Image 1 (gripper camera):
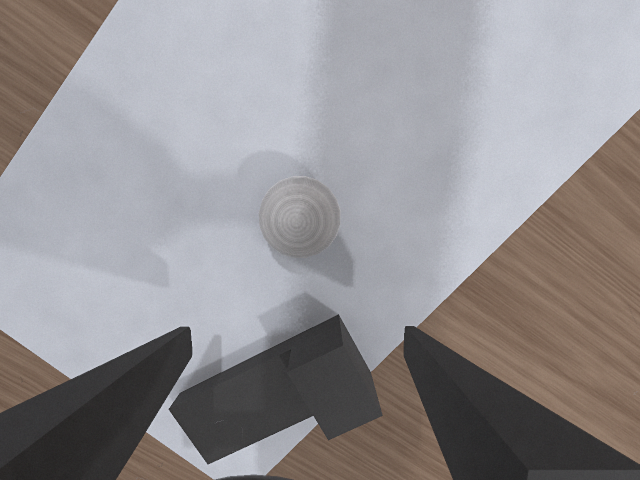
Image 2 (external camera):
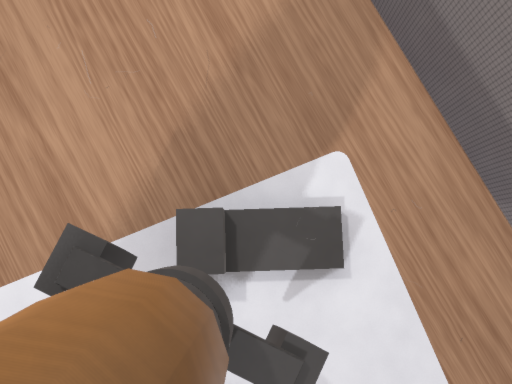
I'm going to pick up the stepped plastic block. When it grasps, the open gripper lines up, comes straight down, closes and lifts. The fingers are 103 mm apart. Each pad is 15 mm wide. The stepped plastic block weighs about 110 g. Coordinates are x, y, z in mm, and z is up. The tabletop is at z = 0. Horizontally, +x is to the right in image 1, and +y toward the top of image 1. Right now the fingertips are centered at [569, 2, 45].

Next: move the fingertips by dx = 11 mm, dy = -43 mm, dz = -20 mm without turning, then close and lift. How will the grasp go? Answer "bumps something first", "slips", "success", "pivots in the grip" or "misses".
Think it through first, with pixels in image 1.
Open fingertips: [233, 390] and [409, 390]
Their height above the table: 24 mm
Way in: clear.
The fingers overlap it by 13 mm from their tips.
Width at the pads: 45 mm
Once gripped, the pads press on it about 5° from head-on.
Weight: about 110 g
Center of mass: [289, 387], 32 mm horizontally from the middle of where it's gripped
The pads can hold that.
Answer: success

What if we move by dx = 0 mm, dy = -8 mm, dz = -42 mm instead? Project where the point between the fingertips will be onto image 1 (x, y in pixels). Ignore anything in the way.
[303, 316]

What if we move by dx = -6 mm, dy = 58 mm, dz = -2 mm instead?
[282, 220]

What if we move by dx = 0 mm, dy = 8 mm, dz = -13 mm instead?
[299, 312]

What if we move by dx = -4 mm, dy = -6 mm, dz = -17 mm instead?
[292, 334]

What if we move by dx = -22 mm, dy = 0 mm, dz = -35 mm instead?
[266, 310]

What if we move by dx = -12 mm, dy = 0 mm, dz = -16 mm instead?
[278, 324]

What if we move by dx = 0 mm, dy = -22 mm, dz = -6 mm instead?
[299, 373]
